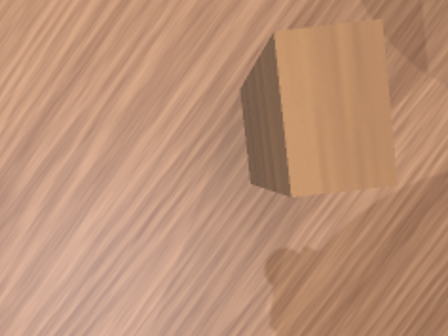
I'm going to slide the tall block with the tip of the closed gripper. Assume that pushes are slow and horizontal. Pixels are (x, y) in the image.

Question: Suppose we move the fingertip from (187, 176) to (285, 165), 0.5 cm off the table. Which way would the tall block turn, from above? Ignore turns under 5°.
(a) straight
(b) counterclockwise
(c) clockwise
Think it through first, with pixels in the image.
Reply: In the image, it goes mostly right.
The center of mass is at (298, 124). Projected to the push's height, it's at (277, 132).
The push's line passes below the center of mass.
Pushing right, below the center of mass, turns it counterclockwise.
Answer: b
